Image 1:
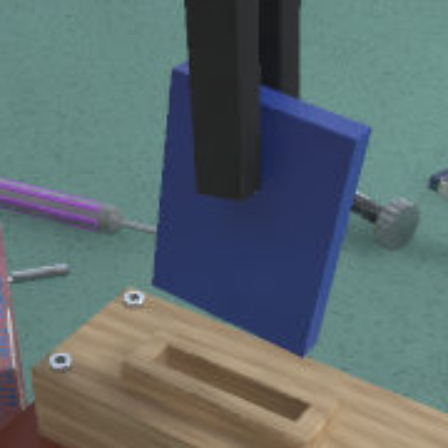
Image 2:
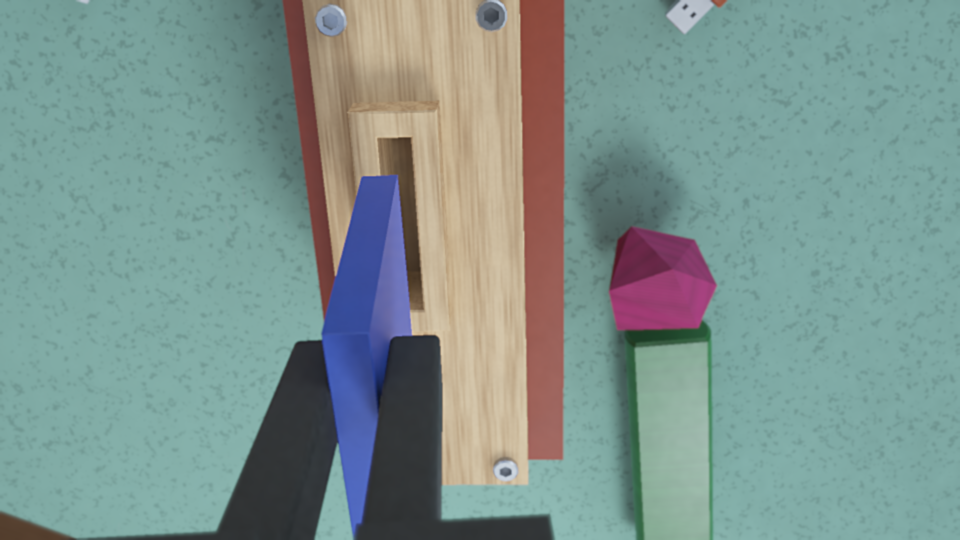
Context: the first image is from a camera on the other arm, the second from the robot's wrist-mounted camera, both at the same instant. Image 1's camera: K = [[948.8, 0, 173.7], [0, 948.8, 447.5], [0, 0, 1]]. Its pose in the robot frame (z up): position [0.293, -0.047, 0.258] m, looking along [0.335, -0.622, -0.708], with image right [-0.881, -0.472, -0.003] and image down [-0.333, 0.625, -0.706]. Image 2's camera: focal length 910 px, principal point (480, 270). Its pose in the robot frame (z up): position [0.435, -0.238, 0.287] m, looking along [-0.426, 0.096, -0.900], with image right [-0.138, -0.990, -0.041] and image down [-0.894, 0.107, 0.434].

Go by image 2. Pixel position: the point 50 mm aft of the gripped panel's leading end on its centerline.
(361, 441)

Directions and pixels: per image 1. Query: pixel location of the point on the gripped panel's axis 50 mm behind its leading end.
(268, 100)

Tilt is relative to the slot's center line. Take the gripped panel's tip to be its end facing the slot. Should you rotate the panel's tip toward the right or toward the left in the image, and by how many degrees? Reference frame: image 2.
Toward the right, 4°

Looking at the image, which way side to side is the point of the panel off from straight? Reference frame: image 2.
Left

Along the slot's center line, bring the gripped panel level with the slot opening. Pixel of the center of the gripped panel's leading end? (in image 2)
(401, 228)

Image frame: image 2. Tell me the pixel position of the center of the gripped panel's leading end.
(389, 268)

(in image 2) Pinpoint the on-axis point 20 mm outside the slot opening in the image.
(388, 269)

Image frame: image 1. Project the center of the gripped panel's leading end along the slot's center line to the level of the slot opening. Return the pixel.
(229, 380)

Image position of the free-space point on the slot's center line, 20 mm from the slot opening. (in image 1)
(232, 312)

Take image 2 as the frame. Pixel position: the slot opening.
(401, 228)

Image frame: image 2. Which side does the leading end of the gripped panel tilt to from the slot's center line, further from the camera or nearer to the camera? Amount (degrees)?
Nearer, 4°

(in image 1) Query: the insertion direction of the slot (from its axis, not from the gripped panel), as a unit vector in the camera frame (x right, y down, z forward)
[0.00, 0.71, 0.71]

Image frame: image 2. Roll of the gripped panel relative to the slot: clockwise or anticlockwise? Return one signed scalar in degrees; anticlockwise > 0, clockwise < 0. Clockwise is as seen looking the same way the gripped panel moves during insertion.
0

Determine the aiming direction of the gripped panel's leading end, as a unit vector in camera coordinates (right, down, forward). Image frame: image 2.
[0.00, -0.51, 0.86]

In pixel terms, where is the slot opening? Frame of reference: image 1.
(228, 380)

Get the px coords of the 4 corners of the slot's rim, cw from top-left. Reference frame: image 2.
(376, 138), (411, 137), (423, 310), (392, 311)

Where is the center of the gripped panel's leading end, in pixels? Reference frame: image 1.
(232, 314)

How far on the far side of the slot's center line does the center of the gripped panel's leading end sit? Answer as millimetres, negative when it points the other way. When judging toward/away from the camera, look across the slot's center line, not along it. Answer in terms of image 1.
0.0
